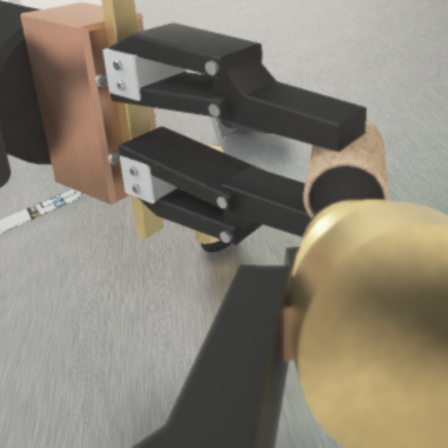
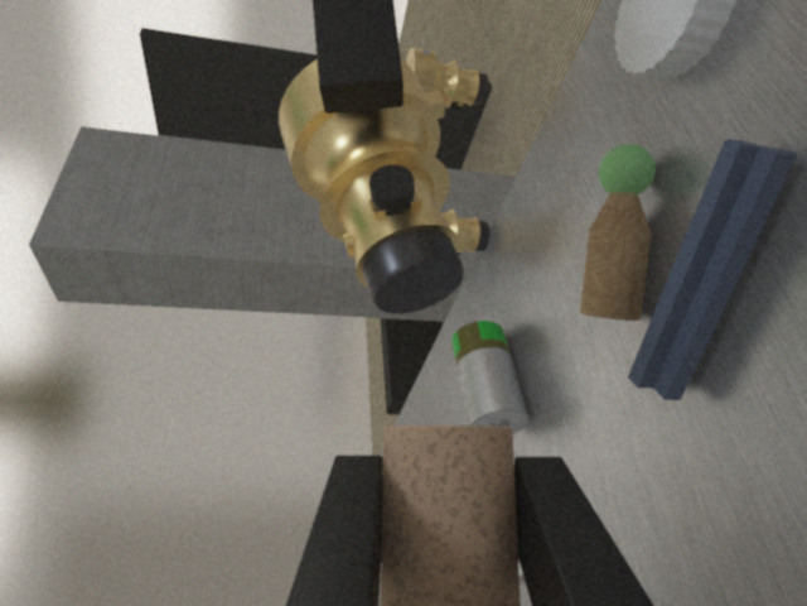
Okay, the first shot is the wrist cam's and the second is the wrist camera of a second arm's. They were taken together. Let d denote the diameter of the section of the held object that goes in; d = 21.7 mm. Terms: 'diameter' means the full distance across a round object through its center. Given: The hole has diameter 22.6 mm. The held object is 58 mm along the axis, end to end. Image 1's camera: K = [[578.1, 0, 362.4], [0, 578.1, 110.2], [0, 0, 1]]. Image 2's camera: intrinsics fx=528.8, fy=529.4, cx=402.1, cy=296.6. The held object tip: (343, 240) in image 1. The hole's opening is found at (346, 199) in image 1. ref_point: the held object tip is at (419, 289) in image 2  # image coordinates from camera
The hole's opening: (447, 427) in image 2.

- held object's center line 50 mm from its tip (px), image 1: (404, 323)
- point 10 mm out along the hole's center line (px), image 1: (345, 217)
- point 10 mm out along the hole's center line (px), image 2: (446, 378)
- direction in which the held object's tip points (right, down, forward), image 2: [0.30, 0.83, -0.47]
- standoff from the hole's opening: 30 mm
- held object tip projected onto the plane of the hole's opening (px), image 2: (419, 427)
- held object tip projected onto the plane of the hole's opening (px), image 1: (346, 183)
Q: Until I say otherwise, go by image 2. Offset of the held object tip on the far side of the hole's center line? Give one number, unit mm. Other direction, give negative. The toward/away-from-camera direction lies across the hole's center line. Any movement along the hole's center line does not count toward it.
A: 0
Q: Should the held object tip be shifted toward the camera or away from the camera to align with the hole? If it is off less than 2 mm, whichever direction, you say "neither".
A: neither
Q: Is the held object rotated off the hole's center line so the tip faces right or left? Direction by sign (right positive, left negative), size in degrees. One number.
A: 19
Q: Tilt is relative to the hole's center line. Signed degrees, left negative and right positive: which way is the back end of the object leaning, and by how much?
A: -19°
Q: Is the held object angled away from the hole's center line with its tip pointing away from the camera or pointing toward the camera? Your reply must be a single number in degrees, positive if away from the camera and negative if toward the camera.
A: -13
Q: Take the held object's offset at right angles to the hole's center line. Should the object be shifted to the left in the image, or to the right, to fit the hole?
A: It should be shifted to the right.
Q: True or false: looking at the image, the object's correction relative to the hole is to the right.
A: True
